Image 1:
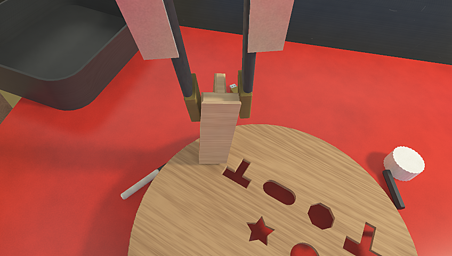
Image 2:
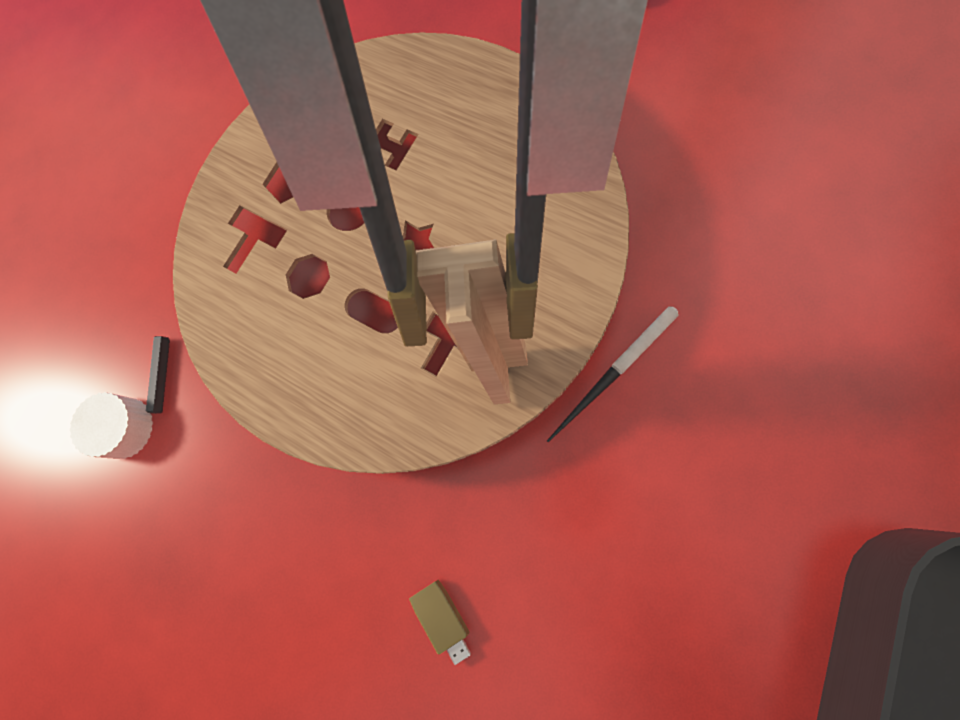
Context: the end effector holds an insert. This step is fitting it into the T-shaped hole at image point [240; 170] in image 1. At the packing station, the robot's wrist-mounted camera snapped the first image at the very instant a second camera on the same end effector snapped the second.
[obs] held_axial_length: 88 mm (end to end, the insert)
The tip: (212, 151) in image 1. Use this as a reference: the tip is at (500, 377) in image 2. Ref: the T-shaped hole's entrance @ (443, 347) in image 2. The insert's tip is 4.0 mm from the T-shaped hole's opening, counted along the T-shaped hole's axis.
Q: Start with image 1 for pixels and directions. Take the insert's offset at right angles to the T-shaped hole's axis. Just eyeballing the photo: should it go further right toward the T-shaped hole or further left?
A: It should go further right.
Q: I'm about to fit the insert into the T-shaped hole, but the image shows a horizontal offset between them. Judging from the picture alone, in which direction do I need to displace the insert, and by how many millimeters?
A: Right, 26.6 mm.
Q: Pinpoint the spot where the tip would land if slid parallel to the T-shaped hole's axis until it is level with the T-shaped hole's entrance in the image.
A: (212, 154)
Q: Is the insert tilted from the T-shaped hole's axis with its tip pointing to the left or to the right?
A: left
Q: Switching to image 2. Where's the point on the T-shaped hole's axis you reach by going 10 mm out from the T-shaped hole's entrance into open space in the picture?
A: (437, 341)
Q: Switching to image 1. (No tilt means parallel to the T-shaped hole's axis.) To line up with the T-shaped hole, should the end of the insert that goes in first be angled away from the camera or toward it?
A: toward
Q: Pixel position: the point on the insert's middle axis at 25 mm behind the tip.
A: (214, 137)
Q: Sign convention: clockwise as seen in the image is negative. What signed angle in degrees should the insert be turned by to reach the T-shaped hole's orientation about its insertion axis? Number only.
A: -34.1
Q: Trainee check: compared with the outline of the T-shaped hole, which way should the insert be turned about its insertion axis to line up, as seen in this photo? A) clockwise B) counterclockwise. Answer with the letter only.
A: A
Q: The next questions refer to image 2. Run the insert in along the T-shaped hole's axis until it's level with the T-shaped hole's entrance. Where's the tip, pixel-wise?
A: (501, 379)
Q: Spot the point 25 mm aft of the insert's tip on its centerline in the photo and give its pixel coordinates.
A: (491, 357)
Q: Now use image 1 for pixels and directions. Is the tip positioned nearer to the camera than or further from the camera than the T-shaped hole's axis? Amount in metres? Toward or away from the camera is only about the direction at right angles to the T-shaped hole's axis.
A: further, 0.0105 m
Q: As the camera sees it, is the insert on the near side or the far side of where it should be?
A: the far side
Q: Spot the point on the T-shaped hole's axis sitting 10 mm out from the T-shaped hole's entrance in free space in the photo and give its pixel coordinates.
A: (242, 164)
